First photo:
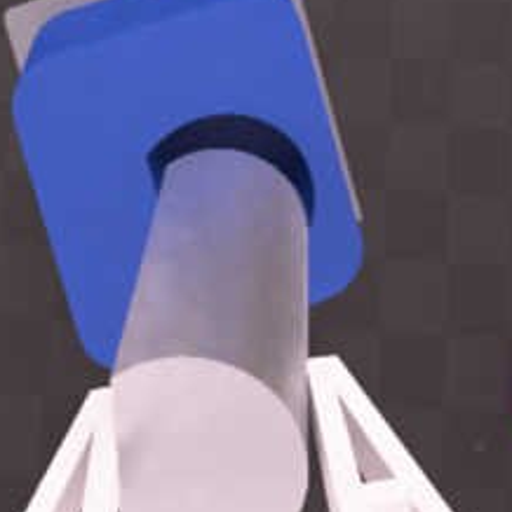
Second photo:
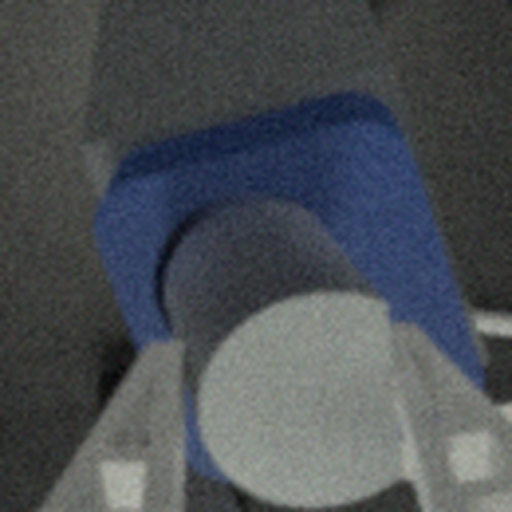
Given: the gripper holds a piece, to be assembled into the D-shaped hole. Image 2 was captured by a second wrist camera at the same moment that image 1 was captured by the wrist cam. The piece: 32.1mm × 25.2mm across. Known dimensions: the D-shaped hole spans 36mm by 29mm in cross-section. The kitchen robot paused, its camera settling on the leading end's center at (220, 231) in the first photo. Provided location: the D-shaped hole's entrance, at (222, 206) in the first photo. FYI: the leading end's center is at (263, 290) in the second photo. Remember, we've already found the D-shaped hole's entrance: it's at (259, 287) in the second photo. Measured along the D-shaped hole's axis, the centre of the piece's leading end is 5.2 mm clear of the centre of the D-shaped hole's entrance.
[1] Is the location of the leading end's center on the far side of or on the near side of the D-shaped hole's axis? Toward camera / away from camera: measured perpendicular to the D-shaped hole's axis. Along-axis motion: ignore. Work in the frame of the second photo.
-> Near side

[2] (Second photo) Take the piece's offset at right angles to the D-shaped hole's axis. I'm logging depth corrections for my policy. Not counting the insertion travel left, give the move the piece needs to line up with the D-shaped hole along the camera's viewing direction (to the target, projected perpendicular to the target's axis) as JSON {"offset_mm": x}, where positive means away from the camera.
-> {"offset_mm": 2}

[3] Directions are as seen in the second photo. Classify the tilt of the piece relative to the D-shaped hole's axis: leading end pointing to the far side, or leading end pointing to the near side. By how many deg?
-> 4 degrees to the far side

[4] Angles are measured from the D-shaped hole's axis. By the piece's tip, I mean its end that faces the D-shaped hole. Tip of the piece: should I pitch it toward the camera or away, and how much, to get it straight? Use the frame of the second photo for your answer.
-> Toward, 4°

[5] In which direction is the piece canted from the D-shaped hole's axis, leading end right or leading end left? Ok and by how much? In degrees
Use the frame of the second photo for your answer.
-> 9 degrees left

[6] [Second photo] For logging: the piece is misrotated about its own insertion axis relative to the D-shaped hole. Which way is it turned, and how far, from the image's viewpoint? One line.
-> clockwise 13 degrees

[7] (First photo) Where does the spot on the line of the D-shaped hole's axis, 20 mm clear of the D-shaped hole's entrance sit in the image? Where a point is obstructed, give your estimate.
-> (230, 273)

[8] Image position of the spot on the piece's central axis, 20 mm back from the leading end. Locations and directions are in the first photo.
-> (208, 312)

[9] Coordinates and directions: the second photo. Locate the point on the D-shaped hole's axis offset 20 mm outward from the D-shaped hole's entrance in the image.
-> (259, 335)

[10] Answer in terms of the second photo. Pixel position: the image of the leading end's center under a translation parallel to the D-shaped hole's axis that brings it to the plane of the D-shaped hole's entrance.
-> (262, 278)

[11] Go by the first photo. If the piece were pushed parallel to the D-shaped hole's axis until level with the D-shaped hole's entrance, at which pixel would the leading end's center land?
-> (218, 215)

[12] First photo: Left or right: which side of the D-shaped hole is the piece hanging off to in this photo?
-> left
